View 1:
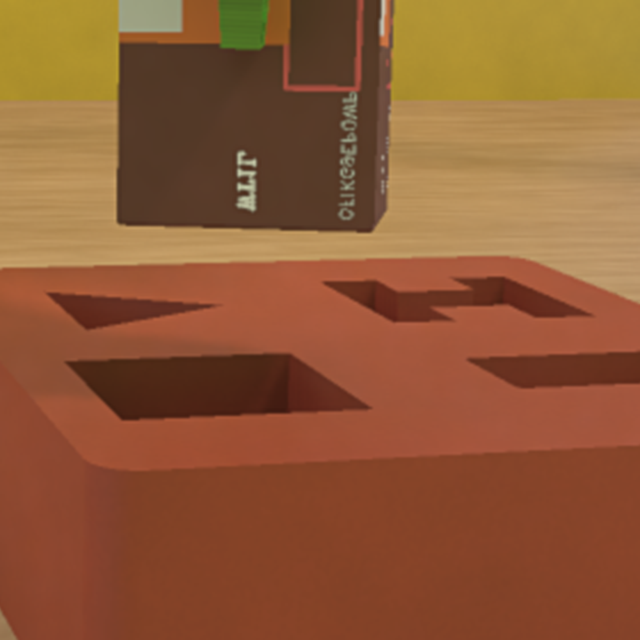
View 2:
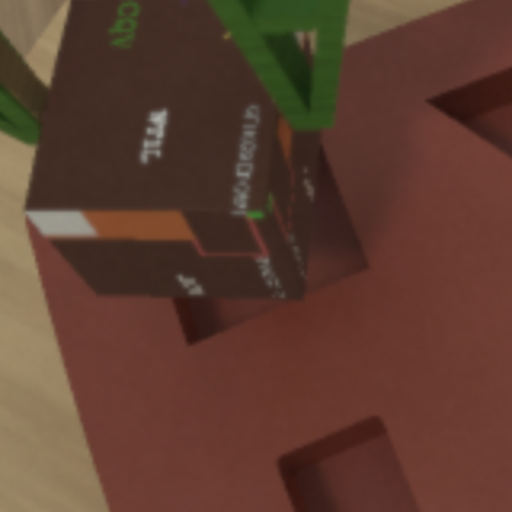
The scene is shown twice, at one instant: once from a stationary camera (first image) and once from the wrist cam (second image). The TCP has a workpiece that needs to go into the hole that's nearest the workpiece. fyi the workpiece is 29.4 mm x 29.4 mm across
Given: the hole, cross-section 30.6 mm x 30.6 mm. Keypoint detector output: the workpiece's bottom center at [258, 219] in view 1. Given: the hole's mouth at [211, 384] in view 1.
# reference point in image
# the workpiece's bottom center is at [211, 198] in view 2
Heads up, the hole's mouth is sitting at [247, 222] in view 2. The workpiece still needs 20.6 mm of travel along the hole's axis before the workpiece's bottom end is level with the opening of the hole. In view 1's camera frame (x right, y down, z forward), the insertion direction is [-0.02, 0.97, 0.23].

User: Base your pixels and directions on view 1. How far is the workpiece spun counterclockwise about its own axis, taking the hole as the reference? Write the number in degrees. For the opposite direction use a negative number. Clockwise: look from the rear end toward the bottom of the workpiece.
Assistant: -24.5

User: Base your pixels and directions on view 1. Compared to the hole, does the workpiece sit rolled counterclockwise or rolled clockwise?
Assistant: Clockwise

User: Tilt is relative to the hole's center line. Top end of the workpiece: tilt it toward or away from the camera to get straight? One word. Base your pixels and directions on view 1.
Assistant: toward

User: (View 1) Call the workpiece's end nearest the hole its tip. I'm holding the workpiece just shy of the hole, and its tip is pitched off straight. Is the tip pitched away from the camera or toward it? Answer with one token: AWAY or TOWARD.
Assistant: TOWARD
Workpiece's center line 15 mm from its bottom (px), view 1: [261, 93]
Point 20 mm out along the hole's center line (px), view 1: [216, 223]
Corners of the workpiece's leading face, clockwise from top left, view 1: [116, 225], [157, 206], [386, 213], [373, 233]
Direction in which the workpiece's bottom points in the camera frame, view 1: [-0.01, 0.99, 0.16]
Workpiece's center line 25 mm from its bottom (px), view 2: [169, 112]
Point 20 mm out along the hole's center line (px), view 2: [212, 168]
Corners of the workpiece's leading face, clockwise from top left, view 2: [130, 106], [325, 106], [304, 301], [98, 296]
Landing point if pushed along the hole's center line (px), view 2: [249, 251]
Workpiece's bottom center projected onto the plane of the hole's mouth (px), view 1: [252, 385]

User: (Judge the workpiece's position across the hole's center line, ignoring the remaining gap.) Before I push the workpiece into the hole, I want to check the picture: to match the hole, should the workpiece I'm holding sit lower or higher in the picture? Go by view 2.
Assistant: higher

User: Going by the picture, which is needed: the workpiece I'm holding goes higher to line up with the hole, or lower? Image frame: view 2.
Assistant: higher
